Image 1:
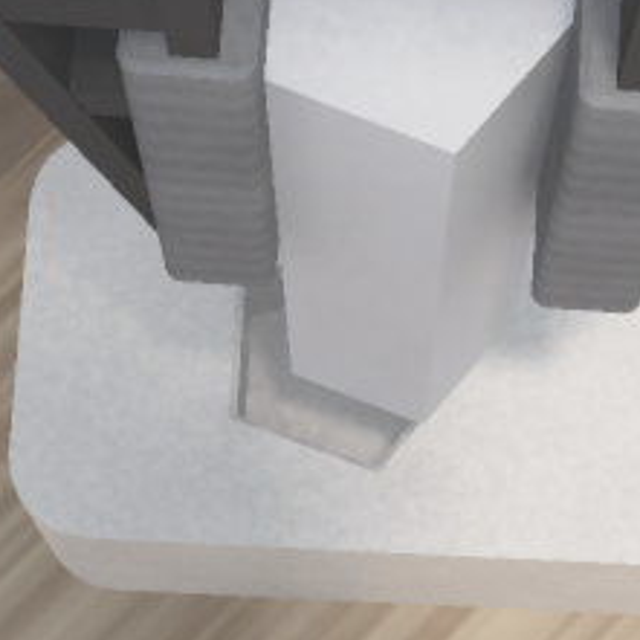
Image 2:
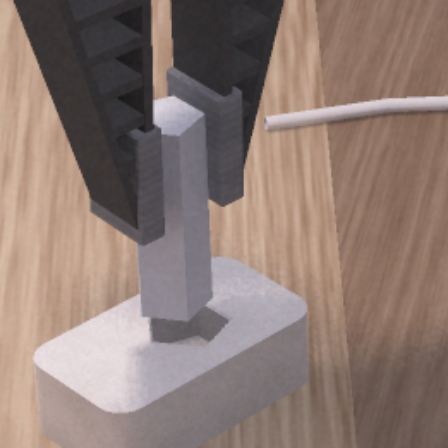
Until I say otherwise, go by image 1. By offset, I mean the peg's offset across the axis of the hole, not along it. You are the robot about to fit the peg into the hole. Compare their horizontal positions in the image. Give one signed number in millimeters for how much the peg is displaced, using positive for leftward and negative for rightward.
-4.4 mm
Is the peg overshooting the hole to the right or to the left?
right
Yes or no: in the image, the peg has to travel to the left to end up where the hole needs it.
Yes
